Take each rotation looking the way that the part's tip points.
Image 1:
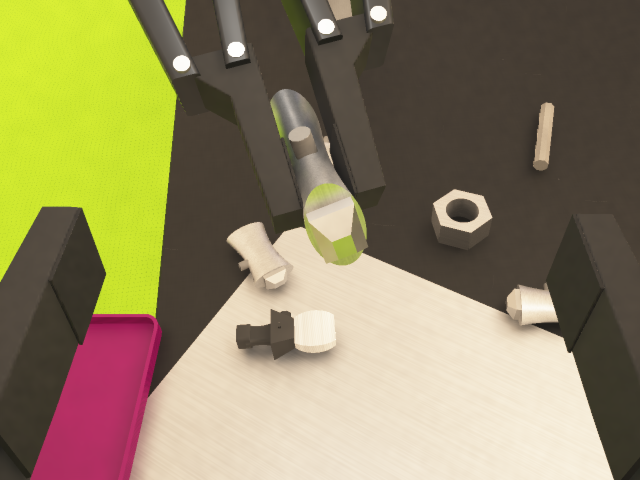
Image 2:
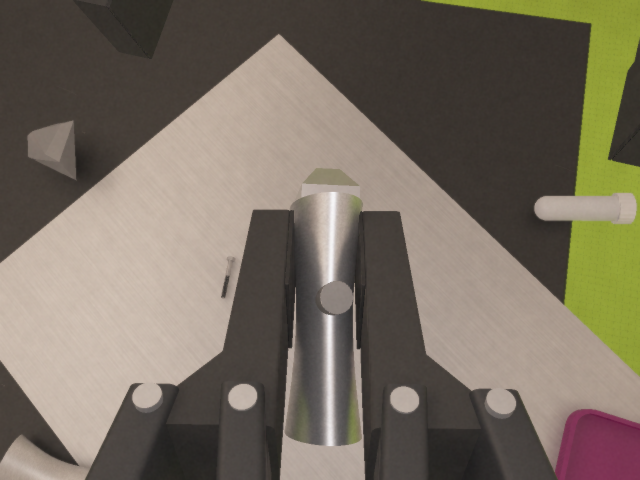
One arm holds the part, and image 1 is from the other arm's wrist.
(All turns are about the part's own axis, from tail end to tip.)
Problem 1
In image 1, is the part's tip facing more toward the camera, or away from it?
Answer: Toward
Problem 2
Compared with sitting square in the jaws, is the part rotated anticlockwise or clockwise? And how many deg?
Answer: Clockwise, 8°
